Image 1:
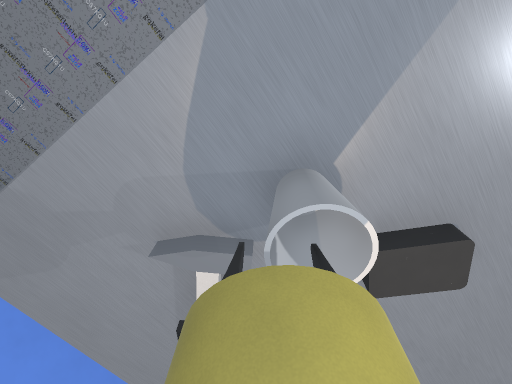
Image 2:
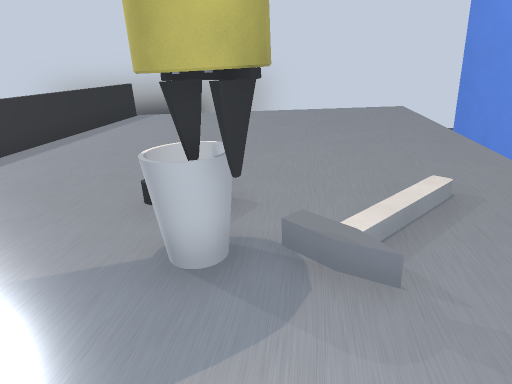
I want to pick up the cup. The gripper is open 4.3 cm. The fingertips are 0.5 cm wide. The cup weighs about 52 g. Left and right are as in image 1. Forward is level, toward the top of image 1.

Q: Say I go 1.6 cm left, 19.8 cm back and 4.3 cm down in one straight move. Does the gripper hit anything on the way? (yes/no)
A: yes
